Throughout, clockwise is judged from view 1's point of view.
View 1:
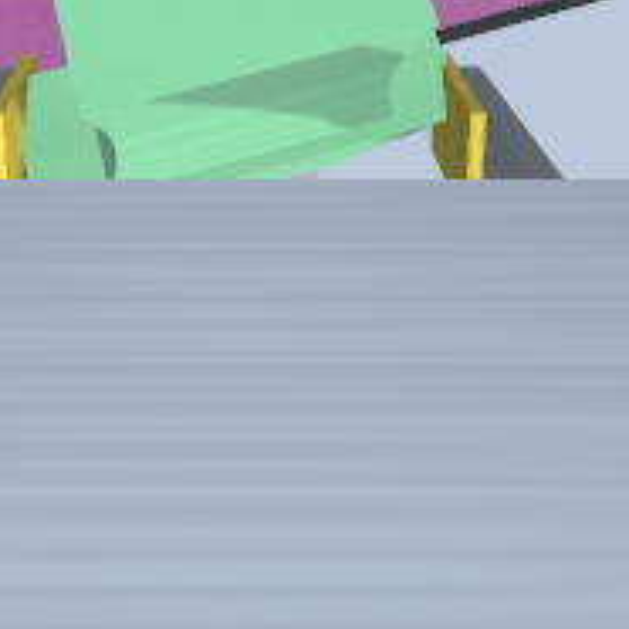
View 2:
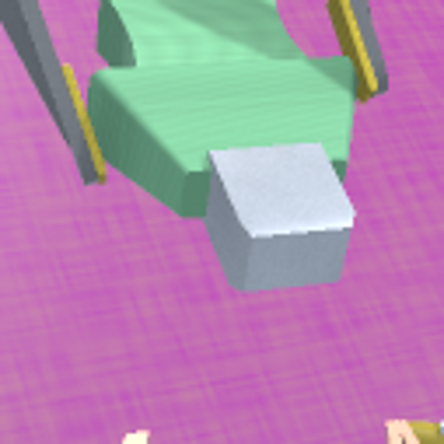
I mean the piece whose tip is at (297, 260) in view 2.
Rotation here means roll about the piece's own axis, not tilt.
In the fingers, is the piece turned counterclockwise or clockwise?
Counterclockwise
